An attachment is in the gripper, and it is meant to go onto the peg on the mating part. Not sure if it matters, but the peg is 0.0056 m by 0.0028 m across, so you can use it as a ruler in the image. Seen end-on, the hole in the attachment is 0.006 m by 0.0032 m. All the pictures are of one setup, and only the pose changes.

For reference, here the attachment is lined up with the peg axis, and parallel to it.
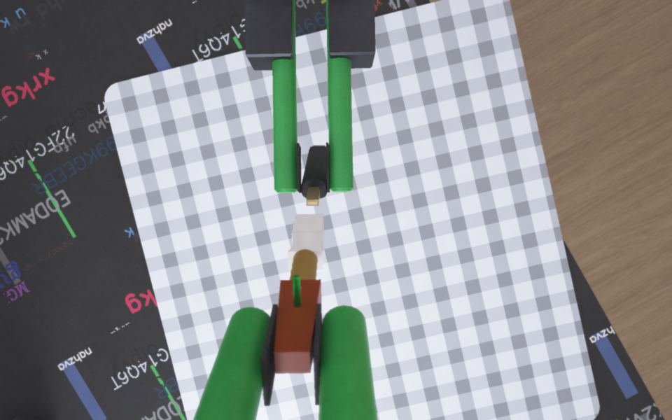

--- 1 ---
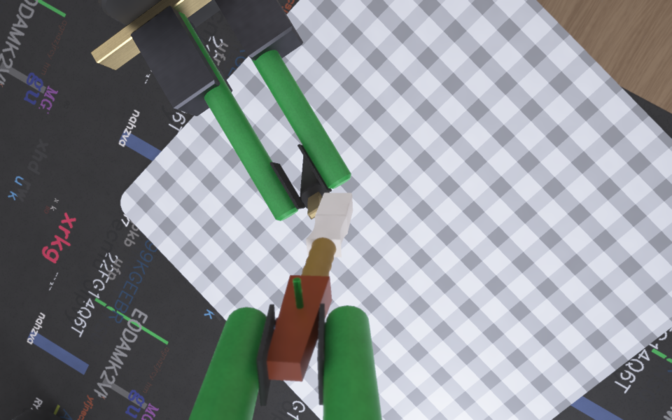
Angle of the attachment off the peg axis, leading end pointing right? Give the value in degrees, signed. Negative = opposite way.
11

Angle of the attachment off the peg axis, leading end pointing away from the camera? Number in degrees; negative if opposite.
-7

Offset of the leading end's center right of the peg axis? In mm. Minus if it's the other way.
9
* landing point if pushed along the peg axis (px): (338, 200)

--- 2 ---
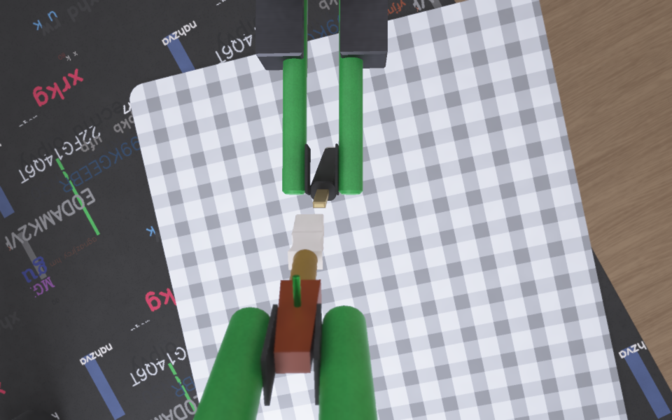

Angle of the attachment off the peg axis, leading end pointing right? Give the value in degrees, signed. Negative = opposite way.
-4

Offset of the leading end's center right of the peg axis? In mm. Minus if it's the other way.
-2
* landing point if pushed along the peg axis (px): (315, 207)

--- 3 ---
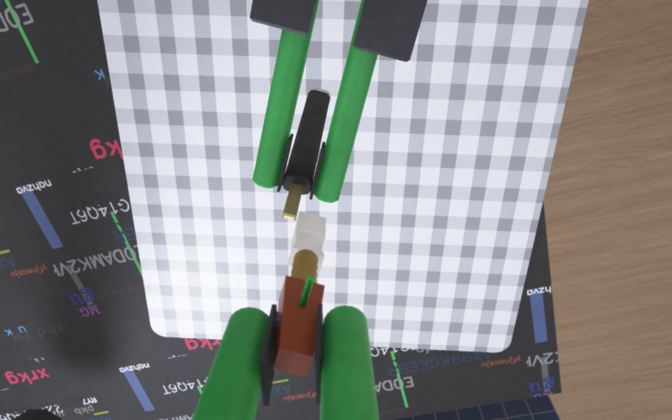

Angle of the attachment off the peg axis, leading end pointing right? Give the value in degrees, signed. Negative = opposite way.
-1

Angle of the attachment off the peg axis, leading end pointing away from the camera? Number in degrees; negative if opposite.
22

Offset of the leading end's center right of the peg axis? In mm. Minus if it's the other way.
9
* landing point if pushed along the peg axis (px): (311, 218)

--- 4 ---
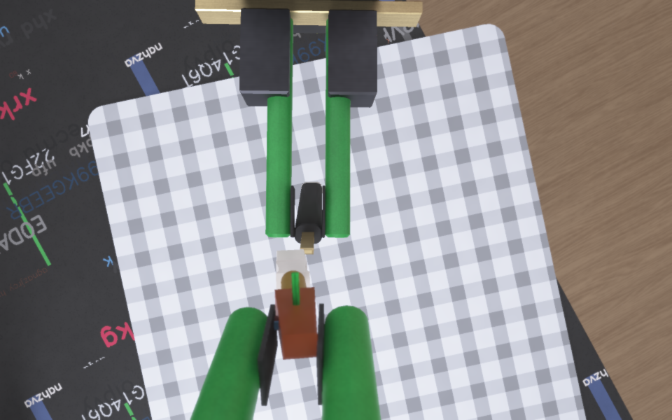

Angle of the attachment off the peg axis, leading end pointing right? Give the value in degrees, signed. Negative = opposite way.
-4

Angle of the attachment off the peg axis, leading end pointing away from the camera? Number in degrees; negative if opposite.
11

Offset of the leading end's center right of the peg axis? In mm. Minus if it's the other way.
-6
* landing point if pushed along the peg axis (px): (291, 254)

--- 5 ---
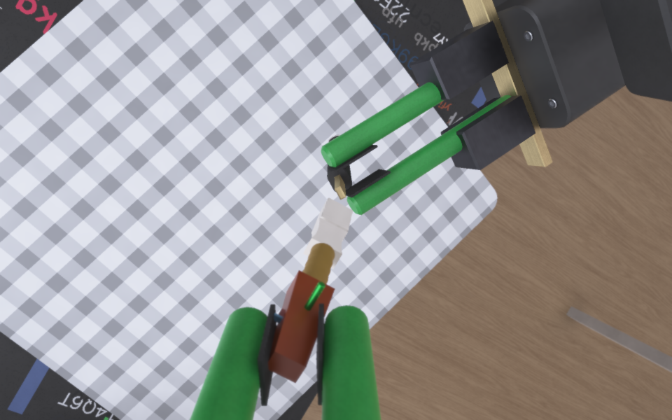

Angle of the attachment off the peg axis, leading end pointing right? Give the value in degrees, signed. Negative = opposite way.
8

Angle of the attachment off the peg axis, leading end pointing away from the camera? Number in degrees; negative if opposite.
-4

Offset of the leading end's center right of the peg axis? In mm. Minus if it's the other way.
-2
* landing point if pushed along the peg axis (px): (335, 194)

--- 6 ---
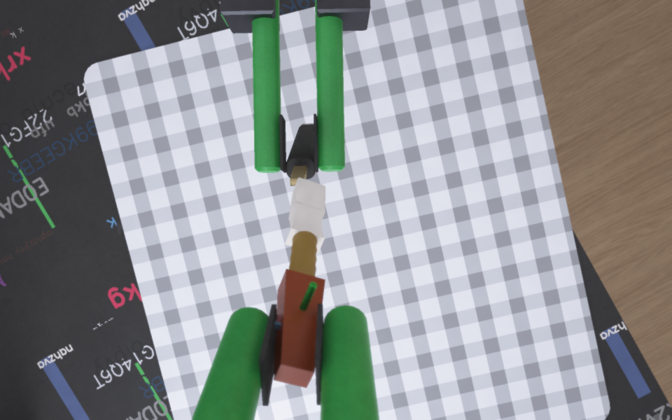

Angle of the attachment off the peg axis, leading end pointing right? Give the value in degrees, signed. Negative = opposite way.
-3

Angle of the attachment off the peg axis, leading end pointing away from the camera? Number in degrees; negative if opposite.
-11

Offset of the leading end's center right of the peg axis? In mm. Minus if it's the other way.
5
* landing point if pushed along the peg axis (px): (309, 188)

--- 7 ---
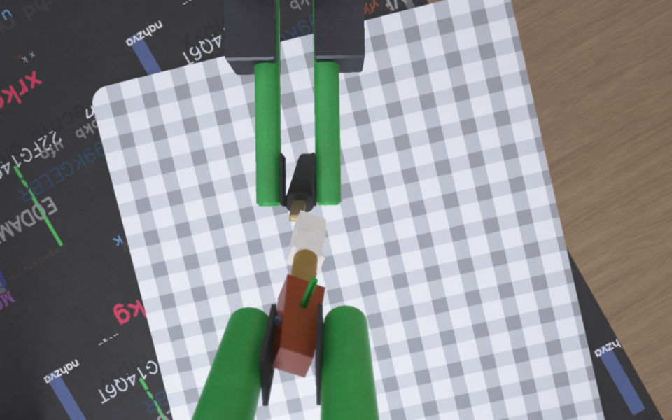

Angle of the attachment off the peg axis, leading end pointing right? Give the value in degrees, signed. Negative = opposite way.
0

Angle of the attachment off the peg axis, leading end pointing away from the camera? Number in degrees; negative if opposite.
0

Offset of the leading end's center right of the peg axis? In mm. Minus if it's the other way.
6
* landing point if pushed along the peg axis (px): (311, 216)
